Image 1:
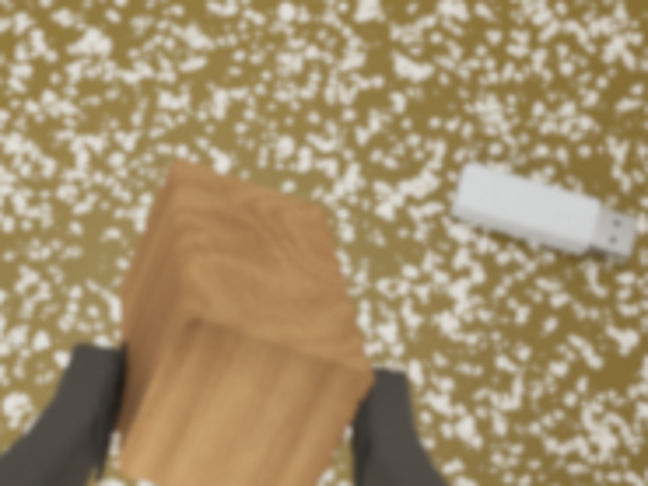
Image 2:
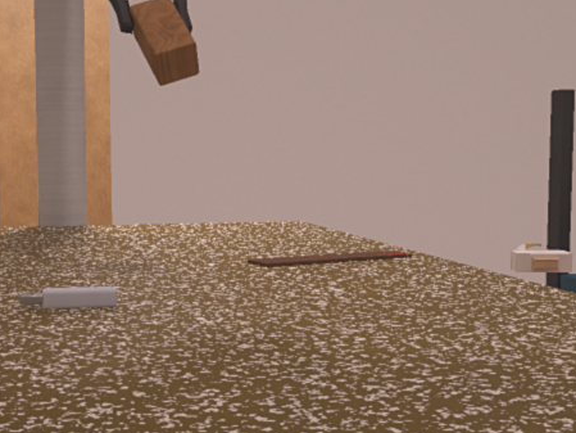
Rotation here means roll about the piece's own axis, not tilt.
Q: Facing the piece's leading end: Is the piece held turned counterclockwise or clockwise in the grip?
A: Counterclockwise
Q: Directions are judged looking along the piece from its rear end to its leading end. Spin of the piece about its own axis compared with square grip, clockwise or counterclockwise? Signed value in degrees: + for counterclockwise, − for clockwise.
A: -19
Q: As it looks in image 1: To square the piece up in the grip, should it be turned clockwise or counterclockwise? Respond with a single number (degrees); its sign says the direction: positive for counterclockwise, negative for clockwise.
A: 19
